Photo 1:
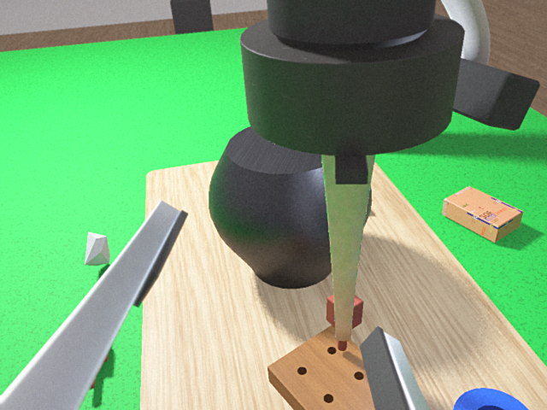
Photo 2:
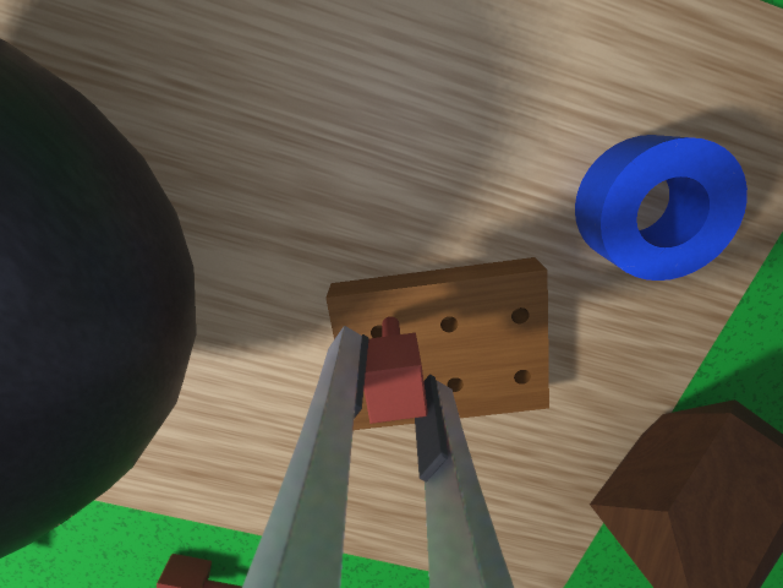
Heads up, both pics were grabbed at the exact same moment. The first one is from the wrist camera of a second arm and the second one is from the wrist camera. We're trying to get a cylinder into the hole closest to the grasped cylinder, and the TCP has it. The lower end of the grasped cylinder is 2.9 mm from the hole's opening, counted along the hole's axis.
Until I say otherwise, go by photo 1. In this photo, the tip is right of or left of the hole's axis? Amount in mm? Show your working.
Tip at [342, 348], hole at [331, 350]
Gap along the axis ≈ 2.9 mm
Pushed straight in, it lands at [341, 351]
Its miss has a component of 10.1 px right
Scale that way ≈ 1.67 px/mm
Offset = 10.1 / 1.67 = 6.0 mm
Answer: right, 6.0 mm
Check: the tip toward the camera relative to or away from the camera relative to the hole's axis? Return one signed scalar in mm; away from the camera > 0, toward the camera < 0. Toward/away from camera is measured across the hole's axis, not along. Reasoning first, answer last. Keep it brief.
Photo 1: tip at [342, 348], hole at [331, 350]
Photo 2: tip at [390, 323], hole at [379, 333]
Let g be the gap along the axis, d the offset away from photo 1's camera, and s the offset to the right in photo 1
s ≈ 6.1 mm
In photo 1 it looks 1.6 mm out along the axis: 0.63 g + 0.77 d - 0.01 s = 1.6
In photo 2 it looks -3.2 mm out along the axis: 0.44 g - 0.47 d - 0.76 s = -3.2
Solving: g = 3.0 mm, d = -0.3 mm
Answer: -0.3
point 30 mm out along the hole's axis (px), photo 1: [332, 315]
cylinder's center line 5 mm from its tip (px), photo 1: [342, 342]
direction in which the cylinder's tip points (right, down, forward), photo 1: [0.03, 0.82, 0.57]
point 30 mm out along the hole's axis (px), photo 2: [376, 382]
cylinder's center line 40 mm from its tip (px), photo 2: [395, 392]
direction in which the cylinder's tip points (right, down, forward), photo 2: [-0.03, -0.35, 0.94]
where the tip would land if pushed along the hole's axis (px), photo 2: [390, 319]
